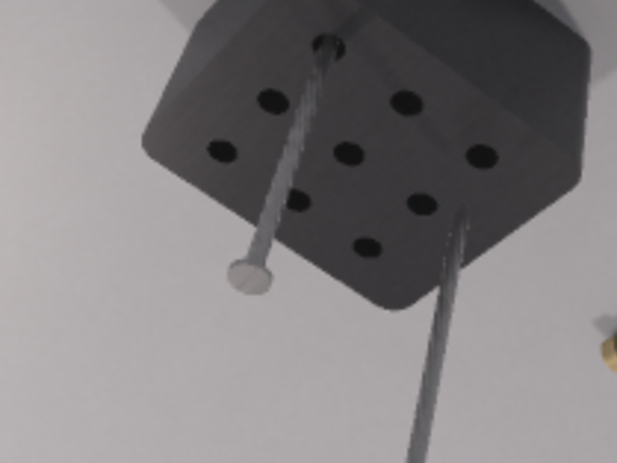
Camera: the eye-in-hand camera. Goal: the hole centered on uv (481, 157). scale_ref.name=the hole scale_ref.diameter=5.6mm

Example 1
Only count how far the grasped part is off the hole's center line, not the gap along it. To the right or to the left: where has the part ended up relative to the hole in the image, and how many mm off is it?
To the left, 1.6 mm
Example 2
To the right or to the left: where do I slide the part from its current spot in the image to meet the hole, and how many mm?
To the right, 1.6 mm
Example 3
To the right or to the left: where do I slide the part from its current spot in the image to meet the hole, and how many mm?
To the right, 1.6 mm
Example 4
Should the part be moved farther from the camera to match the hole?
No
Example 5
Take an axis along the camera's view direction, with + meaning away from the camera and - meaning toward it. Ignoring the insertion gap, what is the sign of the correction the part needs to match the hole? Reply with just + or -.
-
